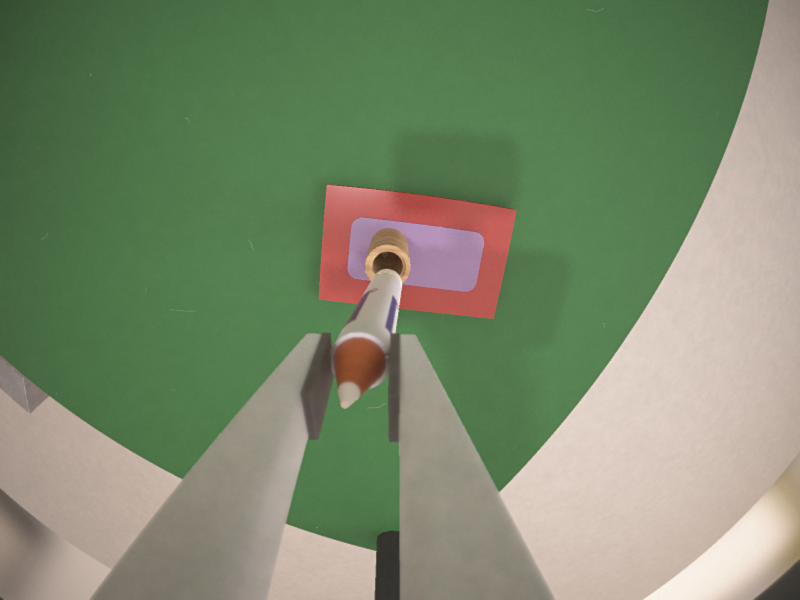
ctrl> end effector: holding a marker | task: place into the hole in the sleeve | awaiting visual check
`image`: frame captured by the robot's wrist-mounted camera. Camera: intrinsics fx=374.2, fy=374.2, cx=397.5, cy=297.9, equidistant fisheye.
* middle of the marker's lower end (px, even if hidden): (387, 283)
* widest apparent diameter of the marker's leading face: 26 px
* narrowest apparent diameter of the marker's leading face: 26 px
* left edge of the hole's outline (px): (372, 266)
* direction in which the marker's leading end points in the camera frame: [0.04, -0.23, 0.97]
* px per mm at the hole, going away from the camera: 1.7
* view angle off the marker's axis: 11 degrees
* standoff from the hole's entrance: 17.0 mm
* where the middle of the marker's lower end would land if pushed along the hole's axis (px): (387, 274)
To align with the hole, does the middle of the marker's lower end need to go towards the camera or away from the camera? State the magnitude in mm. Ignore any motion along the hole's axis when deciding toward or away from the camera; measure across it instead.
towards, 4.2 mm
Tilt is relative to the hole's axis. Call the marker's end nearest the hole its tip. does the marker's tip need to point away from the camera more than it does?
no
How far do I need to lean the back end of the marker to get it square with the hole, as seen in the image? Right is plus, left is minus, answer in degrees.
3°
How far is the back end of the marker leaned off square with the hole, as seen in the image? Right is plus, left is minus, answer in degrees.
-3°
